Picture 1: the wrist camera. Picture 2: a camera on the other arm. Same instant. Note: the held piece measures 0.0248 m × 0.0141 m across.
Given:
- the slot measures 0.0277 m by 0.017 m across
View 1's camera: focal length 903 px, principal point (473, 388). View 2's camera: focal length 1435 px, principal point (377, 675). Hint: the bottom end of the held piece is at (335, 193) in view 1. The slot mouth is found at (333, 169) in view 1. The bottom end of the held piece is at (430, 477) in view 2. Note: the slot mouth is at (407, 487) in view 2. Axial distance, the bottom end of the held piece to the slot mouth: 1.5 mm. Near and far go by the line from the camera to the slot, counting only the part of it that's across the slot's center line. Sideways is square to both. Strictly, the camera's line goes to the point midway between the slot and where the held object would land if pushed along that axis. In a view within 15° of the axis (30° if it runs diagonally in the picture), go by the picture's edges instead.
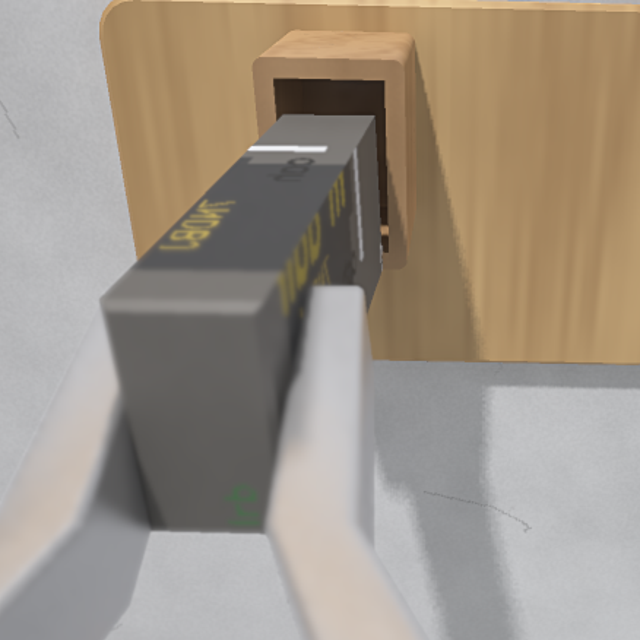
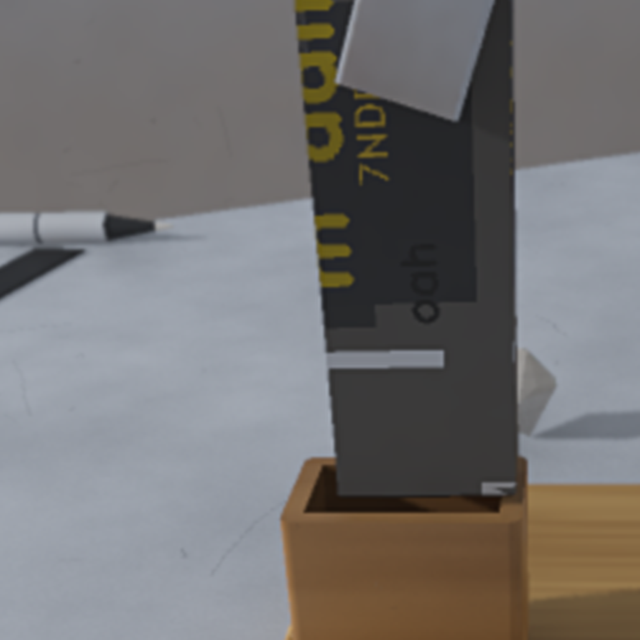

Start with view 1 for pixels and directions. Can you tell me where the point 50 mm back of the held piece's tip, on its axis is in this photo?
(259, 326)
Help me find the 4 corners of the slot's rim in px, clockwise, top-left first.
(272, 77), (384, 80), (389, 252), (287, 250)
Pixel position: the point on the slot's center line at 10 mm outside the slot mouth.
(324, 187)
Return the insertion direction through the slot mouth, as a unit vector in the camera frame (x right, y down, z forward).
[0.00, -0.49, 0.87]
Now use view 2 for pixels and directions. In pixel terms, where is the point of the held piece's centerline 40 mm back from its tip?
(416, 196)
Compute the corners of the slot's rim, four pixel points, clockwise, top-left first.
(322, 464), (506, 463), (499, 513), (302, 513)
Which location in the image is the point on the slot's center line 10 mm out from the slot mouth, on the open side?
(403, 422)
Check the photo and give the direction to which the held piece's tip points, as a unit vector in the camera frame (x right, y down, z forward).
[0.07, 0.83, 0.55]
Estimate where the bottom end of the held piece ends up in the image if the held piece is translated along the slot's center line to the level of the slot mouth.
(431, 486)
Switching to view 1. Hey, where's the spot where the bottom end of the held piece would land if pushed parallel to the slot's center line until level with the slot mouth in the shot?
(337, 190)
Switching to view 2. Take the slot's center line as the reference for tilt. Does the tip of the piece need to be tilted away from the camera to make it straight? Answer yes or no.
no
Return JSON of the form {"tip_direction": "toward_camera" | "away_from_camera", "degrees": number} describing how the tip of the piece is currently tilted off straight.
{"tip_direction": "away_from_camera", "degrees": 2.2}
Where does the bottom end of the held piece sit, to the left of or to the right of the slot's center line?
right
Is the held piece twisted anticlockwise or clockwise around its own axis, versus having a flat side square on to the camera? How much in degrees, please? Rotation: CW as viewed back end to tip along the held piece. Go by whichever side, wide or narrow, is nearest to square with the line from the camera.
clockwise, 5.7 degrees
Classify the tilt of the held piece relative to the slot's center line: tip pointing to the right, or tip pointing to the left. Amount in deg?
right, 0.2 degrees
